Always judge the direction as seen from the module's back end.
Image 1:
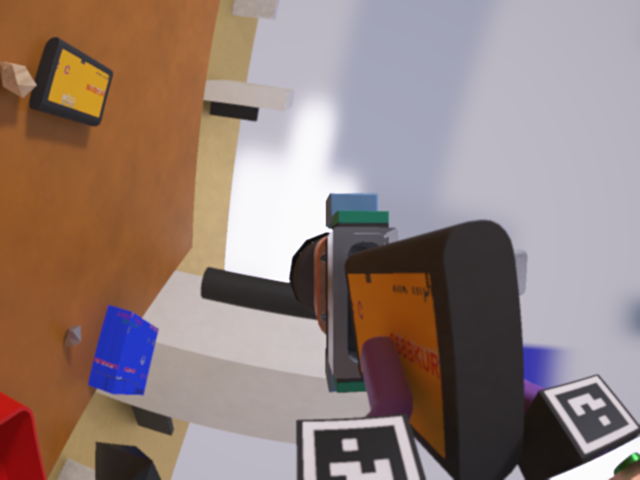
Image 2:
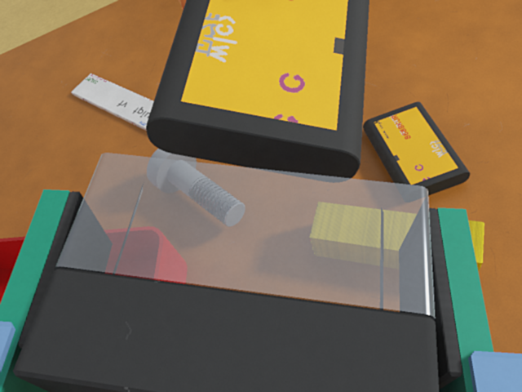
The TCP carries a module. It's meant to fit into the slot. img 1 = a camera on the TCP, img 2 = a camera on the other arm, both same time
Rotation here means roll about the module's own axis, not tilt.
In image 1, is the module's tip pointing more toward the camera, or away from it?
Away

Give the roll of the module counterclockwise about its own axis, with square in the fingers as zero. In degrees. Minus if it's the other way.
8.1

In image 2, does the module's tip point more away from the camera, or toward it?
Toward
